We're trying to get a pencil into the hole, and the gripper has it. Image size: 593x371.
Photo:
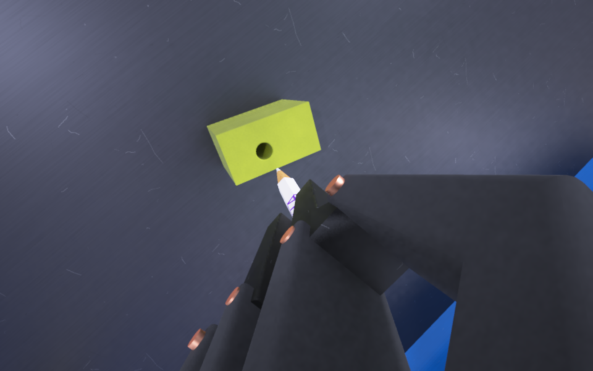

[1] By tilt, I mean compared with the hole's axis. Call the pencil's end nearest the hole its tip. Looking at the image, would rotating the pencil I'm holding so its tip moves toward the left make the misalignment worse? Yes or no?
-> No

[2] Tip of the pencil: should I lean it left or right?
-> Left.

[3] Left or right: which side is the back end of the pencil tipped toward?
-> Left

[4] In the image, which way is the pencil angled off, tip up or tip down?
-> Tip up

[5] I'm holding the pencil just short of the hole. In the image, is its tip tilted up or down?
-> Up

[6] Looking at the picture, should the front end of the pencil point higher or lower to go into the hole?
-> lower

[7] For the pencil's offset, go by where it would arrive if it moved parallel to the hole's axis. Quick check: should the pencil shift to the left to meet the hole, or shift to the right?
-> It should shift to the right.

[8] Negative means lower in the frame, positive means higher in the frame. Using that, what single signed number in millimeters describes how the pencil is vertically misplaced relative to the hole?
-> -4.1 mm
